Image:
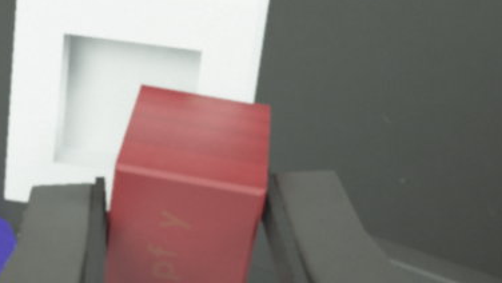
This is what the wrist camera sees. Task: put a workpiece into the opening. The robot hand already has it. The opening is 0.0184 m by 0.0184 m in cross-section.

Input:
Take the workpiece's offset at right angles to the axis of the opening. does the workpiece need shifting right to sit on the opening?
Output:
no
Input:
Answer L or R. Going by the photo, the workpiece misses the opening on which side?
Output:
R
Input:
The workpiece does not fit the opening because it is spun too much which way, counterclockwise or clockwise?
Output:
clockwise
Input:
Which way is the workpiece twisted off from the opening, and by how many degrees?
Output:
Clockwise, 2°
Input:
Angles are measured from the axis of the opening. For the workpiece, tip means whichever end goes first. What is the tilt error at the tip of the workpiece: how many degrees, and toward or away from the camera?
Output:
8° toward the camera
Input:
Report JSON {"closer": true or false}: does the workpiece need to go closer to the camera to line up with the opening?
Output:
{"closer": true}
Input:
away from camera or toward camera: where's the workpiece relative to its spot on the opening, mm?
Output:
away from camera, 2.7 mm
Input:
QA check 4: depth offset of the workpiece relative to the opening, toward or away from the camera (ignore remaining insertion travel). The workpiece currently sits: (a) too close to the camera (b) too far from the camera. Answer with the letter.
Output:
b
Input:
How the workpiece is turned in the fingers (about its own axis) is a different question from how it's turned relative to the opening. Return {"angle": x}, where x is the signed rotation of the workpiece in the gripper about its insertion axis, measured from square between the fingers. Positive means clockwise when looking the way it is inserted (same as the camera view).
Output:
{"angle": 10}
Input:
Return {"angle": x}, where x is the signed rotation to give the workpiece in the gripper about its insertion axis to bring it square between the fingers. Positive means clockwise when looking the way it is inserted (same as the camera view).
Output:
{"angle": -10}
